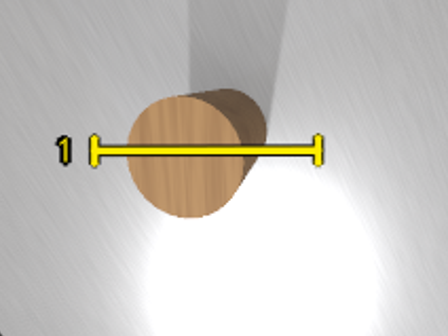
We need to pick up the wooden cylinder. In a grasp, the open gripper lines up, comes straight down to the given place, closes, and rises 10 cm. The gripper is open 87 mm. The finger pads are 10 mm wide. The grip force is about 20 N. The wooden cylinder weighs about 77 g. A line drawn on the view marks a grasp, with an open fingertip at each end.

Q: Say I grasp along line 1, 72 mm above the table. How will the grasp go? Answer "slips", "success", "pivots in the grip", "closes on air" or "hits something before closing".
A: success
